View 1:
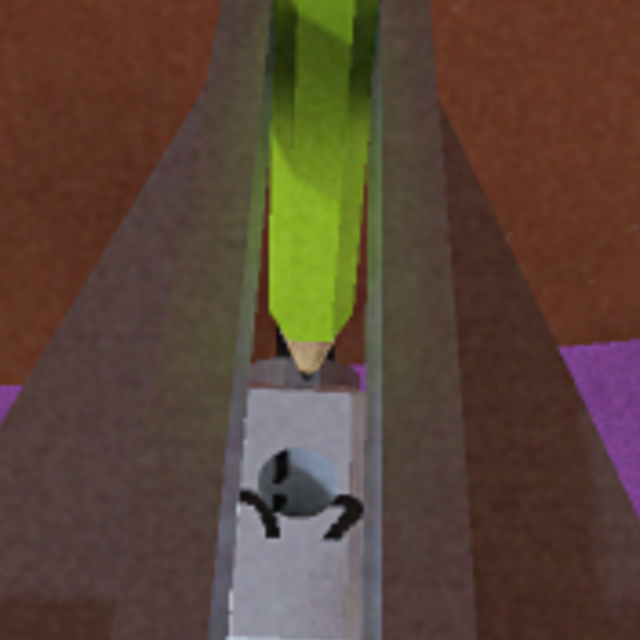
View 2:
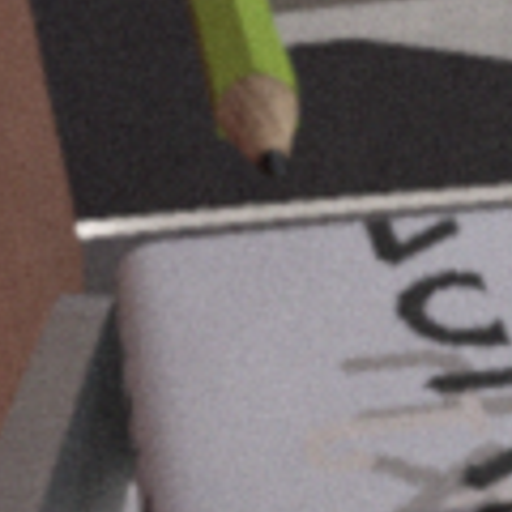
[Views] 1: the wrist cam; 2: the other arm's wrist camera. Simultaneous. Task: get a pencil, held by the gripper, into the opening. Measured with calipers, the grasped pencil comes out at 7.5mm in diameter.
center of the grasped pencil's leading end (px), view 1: (307, 378)
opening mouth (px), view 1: (298, 482)
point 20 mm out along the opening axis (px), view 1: (302, 385)
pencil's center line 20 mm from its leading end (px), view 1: (313, 253)
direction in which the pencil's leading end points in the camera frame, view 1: [-0.03, 0.69, 0.72]
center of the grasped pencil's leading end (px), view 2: (276, 179)
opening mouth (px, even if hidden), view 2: (337, 317)
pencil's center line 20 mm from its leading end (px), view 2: (244, 65)
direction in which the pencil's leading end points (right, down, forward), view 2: [0.23, 0.61, -0.76]
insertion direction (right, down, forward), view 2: [0.23, 0.61, -0.76]
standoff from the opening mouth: 19.4 mm
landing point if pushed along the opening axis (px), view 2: (319, 325)
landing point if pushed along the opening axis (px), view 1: (302, 473)
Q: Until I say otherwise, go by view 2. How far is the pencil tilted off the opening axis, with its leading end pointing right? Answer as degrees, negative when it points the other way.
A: 0
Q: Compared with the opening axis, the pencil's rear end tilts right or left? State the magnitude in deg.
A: 0°
